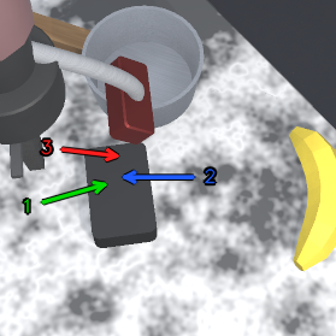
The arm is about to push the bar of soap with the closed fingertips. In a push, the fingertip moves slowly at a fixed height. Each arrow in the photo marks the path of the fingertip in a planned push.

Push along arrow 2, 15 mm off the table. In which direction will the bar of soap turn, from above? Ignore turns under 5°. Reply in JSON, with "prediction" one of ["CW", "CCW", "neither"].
{"prediction": "CCW"}
